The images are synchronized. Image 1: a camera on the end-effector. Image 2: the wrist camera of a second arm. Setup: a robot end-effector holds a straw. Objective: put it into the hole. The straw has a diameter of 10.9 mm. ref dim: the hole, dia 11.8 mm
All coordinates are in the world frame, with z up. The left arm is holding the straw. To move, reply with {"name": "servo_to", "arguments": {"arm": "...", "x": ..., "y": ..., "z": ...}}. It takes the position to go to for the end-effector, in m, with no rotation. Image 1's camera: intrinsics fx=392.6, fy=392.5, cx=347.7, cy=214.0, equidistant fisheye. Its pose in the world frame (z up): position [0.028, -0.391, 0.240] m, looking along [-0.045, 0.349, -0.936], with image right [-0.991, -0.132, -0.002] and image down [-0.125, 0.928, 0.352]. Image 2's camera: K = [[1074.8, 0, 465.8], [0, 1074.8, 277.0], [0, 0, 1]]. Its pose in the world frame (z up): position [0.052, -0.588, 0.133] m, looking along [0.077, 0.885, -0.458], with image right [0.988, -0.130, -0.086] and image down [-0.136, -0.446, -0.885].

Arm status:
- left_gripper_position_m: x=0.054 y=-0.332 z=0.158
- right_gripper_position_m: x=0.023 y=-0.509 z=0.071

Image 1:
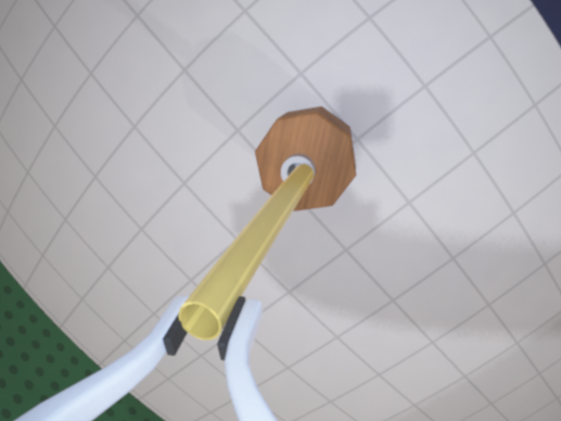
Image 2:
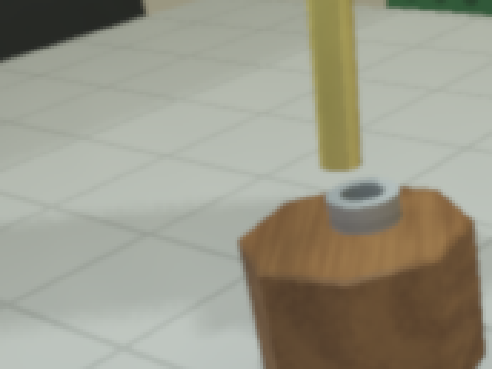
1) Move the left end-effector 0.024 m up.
{"name": "servo_to", "arguments": {"arm": "left", "x": 0.054, "y": -0.332, "z": 0.182}}
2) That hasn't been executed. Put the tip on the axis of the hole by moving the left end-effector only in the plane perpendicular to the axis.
{"name": "servo_to", "arguments": {"arm": "left", "x": 0.058, "y": -0.330, "z": 0.158}}
